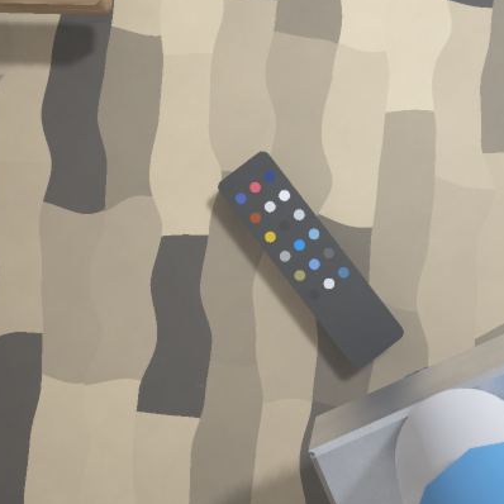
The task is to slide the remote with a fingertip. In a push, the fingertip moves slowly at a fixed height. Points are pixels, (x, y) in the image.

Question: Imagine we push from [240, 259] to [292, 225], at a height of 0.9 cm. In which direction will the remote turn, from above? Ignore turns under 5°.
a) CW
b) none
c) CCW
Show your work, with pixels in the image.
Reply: In the image, it goes mostly right.
The center of mass is at [311, 259].
The push's line passes above the center of mass.
Pushing right, above the center of mass, turns it clockwise.
Answer: a
